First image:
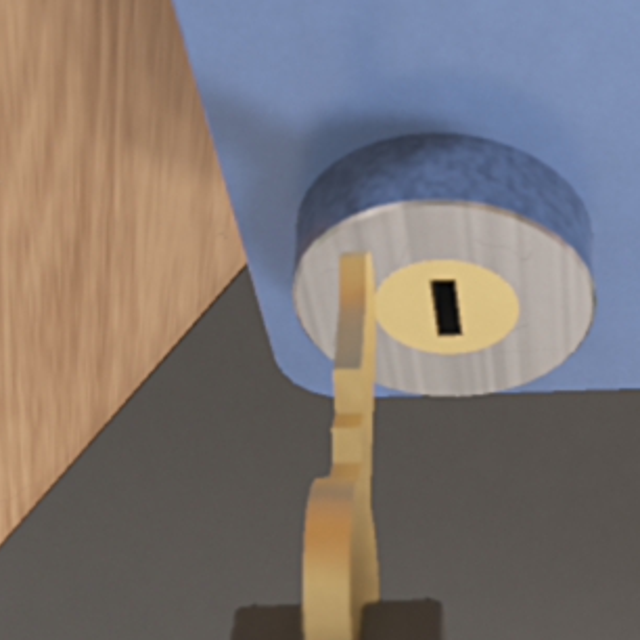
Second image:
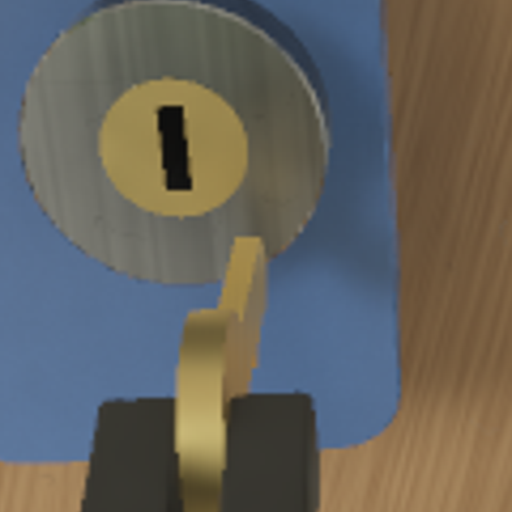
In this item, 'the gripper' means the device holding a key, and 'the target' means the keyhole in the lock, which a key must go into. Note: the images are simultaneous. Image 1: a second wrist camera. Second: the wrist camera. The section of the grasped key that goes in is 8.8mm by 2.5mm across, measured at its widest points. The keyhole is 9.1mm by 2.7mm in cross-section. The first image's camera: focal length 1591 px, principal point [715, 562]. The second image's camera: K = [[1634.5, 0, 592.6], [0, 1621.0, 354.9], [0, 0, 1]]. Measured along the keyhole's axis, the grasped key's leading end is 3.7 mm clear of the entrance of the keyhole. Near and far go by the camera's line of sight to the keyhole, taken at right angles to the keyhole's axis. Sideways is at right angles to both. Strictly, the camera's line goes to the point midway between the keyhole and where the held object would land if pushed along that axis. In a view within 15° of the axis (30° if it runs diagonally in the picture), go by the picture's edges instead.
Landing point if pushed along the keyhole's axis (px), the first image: [359, 231]
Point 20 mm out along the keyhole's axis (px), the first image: [445, 469]
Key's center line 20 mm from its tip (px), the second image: [236, 345]
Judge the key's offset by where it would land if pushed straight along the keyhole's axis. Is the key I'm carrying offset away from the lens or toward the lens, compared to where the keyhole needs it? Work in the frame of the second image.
It's offset away from the lens.
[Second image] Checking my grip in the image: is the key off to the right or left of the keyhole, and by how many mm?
Right, 11.0 mm
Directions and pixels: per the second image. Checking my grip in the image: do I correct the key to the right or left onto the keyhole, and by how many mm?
Left, 11.0 mm
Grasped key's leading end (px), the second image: [254, 265]
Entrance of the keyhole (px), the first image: [446, 308]
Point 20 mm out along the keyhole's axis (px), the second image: [147, 216]
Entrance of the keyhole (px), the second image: [174, 149]
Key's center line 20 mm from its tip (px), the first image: [351, 432]
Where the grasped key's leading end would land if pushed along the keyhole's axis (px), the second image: [257, 252]
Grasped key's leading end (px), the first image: [358, 260]
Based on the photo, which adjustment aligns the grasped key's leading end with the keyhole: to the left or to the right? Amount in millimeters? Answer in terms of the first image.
8.7 mm right
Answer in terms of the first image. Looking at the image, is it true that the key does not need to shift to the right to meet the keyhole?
No
